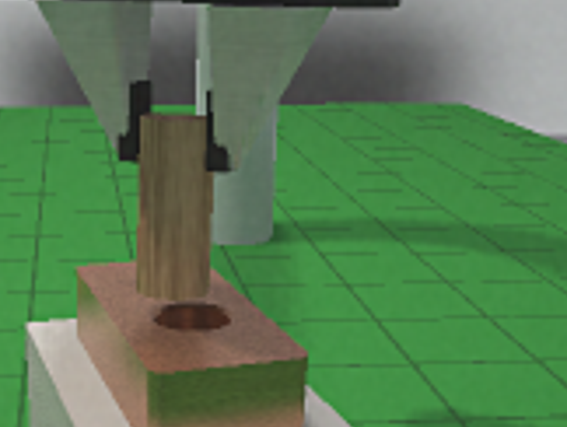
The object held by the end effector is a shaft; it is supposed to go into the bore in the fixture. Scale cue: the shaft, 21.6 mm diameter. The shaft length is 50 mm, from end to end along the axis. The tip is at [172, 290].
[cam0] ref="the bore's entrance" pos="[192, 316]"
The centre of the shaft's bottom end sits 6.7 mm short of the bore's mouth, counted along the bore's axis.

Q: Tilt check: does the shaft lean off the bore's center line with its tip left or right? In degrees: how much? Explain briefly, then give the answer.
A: Tip at [172, 290]
50 mm back along its center line: [178, 117]
If it were straight, that would be at [174, 118]
The difference has a component of 4.3 px right
At about 3.6 px/mm, that's 4.3 / 3.6 = 1.2 mm
Its back end leans asin(1.2 / 50) = 1° that way, so its tip points left
=> left, 1°
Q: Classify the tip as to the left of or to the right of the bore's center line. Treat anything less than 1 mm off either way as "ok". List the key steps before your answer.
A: Tip at [172, 290], bore at [192, 316]
Gap along the axis ≈ 6.7 mm
Pushed straight in, it lands at [172, 311]
Its miss has a component of 20.5 px left
Scale that way ≈ 3.39 px/mm
Offset = 20.5 / 3.39 = 6.0 mm
=> left
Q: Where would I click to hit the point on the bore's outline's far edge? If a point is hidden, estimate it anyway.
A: [192, 303]
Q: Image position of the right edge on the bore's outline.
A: [230, 316]
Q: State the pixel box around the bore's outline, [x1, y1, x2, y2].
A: [154, 303, 230, 329]
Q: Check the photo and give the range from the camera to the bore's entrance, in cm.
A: 29.7 cm
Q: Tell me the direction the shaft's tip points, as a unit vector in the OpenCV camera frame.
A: [-0.03, 0.95, 0.31]
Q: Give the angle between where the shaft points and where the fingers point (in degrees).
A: 5°
